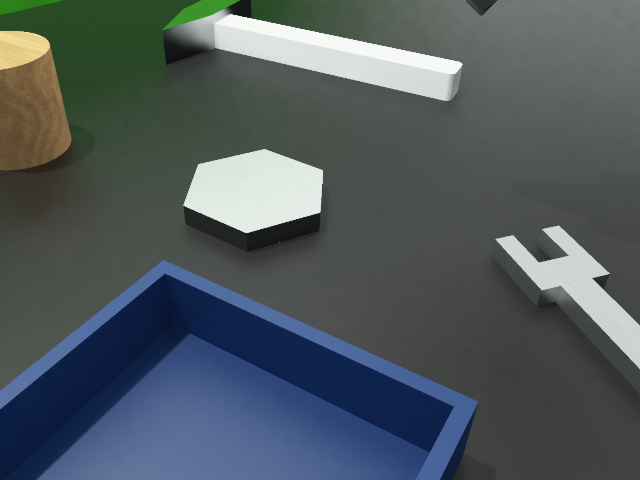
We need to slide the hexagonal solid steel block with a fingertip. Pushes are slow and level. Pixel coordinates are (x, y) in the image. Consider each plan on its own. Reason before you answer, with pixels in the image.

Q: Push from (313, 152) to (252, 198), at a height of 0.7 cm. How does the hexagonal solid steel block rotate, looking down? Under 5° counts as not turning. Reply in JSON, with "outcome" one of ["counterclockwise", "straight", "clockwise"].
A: Center of mass: (256, 196)
The line of the push goes through the center of mass.
That leaves almost no lever to turn it.
Answer: {"outcome": "straight"}

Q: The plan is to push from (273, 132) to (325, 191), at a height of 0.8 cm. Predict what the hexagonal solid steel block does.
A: Center of mass: (256, 196)
Looking along the push, its line passes 3.8 cm left of the center of mass.
Pushing on the left turns it clockwise.
Answer: It slides, and turns clockwise by about 25° (seen from above).

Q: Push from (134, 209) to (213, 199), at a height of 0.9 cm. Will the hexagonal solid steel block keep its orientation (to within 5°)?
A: Center of mass: (256, 196)
The line of the push goes through the center of mass.
That leaves almost no lever to turn it.
Answer: Yes.

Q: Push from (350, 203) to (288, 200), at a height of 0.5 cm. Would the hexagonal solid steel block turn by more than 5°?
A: Center of mass: (256, 196)
The line of the push goes through the center of mass.
That leaves almost no lever to turn it.
Answer: No

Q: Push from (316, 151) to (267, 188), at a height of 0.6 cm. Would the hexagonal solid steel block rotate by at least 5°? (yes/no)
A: Center of mass: (256, 196)
The line of the push goes through the center of mass.
That leaves almost no lever to turn it.
Answer: no

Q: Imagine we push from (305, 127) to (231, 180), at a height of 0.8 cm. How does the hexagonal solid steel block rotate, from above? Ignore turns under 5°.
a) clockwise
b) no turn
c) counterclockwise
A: Center of mass: (256, 196)
Looking along the push, its line passes 2.1 cm right of the center of mass.
Pushing on the right turns it counterclockwise.
Answer: c
